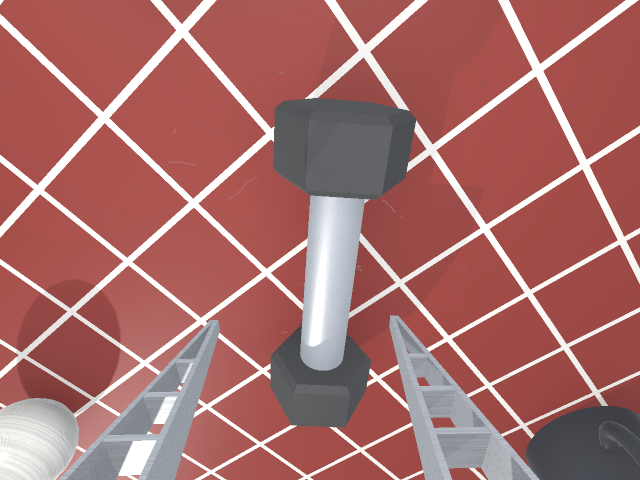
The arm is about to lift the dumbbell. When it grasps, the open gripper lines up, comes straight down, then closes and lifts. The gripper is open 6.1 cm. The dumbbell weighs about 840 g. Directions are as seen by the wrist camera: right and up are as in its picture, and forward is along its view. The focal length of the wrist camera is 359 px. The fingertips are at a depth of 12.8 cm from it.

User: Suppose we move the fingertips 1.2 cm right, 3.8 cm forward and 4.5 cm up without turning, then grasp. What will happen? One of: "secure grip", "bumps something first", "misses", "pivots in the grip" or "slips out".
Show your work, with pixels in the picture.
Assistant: Open fingertips: (268, 207) and (399, 204)
Their height above the table: 1.9 cm
Way in: clear.
The fingers overlap it by 1.8 cm from their tips.
Width at the pads: 2.4 cm
Once gripped, the pads press on it about 5° from head-on.
Weight: about 840 g
Center of mass: (329, 278), 3.6 cm horizontally from the middle of where it's gripped
That's more twist than the pads can resist.
Answer: pivots in the grip
